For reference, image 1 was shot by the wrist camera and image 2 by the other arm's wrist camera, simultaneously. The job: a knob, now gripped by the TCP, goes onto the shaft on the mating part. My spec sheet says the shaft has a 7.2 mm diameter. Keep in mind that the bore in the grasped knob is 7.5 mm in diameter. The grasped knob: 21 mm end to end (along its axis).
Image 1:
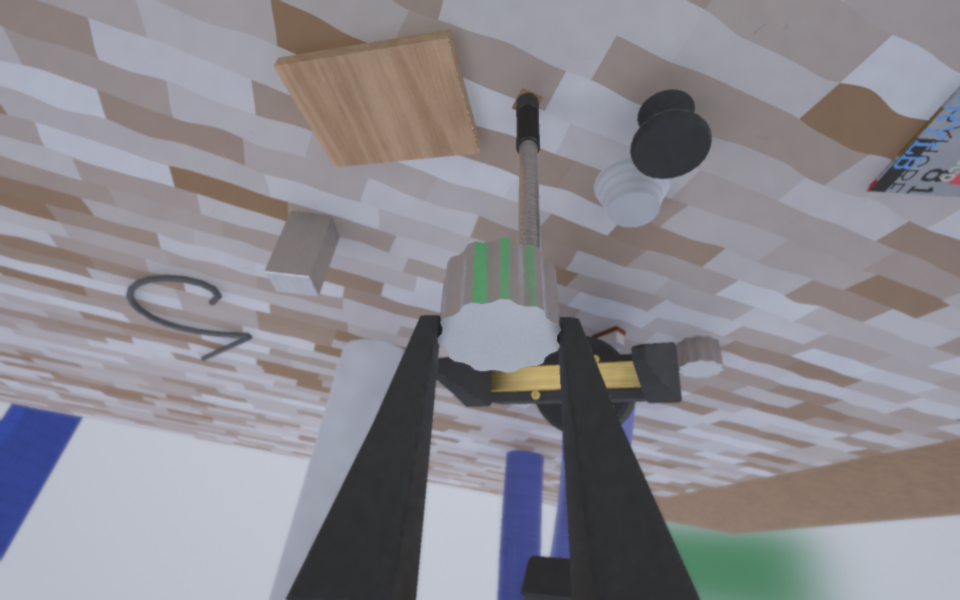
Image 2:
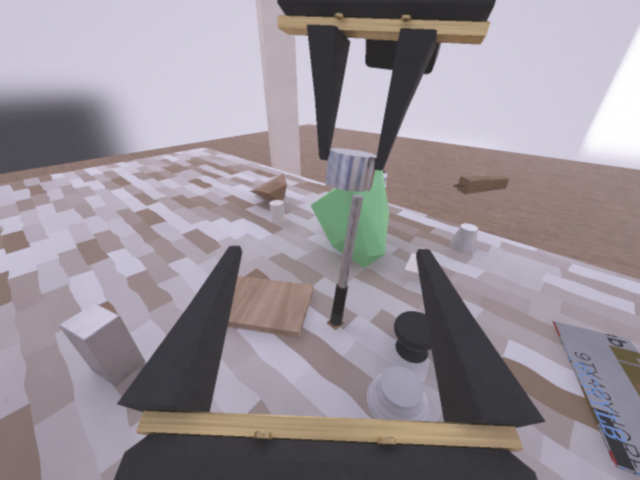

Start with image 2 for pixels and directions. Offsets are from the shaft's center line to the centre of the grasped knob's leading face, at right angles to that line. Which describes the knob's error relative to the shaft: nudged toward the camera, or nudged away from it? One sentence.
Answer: It's nudged away from the camera.
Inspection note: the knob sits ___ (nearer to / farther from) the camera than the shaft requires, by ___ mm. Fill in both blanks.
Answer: Farther from, 5.8 mm
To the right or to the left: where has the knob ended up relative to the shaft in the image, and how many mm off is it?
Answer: To the left, 7.9 mm
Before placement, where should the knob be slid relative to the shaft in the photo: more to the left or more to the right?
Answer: It should be slid more to the right.
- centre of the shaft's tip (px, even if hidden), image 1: (530, 277)
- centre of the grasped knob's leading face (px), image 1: (499, 279)
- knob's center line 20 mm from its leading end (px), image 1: (499, 336)
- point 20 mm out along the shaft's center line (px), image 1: (531, 330)
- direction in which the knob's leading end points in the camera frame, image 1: [0.03, -0.77, 0.64]
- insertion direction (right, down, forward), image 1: [0.05, -0.76, 0.64]
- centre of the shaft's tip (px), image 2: (357, 196)
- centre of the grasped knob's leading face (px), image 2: (347, 185)
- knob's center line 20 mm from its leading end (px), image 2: (353, 154)
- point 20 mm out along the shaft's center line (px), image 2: (363, 165)
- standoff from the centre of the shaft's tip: 4.9 mm
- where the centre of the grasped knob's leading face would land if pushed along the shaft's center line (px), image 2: (346, 192)
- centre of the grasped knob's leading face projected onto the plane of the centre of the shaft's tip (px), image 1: (500, 267)
